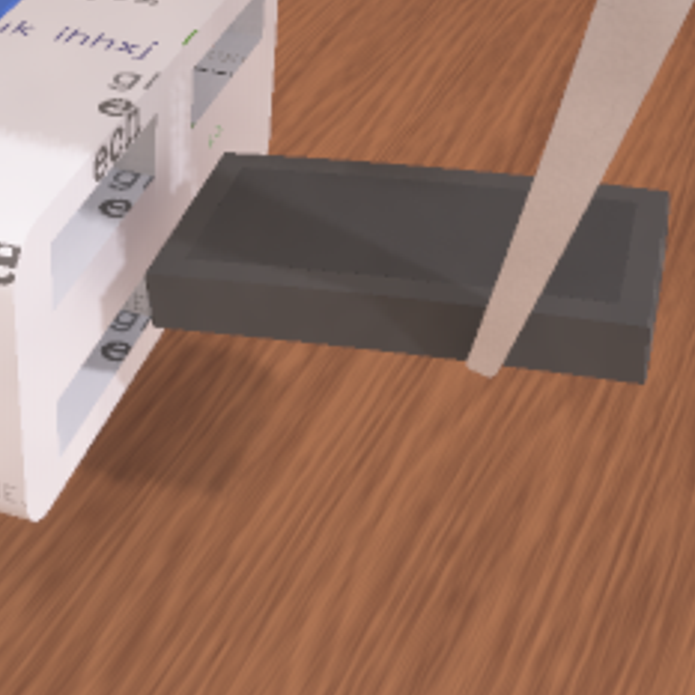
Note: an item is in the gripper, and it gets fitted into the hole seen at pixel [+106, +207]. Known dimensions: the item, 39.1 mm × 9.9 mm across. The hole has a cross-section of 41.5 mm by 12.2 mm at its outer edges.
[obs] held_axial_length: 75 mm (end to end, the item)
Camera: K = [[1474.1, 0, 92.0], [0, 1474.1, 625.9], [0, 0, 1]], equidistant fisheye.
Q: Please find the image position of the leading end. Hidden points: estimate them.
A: [189, 234]
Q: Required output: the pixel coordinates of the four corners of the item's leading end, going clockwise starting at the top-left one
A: [222, 152], [229, 201], [152, 327], [142, 273]
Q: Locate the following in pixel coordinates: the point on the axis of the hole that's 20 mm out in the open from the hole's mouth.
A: [229, 234]
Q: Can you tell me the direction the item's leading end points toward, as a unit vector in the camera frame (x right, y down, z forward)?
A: [-0.91, -0.16, 0.37]
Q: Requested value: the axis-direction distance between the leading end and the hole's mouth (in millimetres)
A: 9.7 mm
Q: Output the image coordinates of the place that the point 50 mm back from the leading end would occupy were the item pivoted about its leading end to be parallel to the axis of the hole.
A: [491, 310]
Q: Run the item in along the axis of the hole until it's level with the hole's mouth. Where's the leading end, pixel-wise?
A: [133, 222]
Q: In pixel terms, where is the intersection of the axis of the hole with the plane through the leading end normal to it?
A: [166, 220]
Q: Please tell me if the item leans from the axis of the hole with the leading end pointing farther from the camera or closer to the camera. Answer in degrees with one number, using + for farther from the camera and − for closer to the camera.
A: 4
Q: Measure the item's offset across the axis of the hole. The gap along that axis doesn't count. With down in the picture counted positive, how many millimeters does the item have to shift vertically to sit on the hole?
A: -1.5 mm
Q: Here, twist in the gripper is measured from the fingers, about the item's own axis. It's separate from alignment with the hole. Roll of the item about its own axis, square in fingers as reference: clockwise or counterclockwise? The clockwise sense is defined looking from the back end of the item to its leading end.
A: Clockwise
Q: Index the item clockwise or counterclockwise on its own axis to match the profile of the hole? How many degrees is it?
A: 0 deg
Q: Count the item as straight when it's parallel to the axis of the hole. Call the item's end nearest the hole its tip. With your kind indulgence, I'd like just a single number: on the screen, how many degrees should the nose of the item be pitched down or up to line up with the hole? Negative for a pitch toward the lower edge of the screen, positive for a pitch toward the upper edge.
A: +8°
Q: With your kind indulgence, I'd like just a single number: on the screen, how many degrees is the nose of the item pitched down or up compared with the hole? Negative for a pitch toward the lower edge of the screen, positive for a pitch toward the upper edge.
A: -8°
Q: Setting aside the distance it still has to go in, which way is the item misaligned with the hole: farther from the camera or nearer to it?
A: Farther
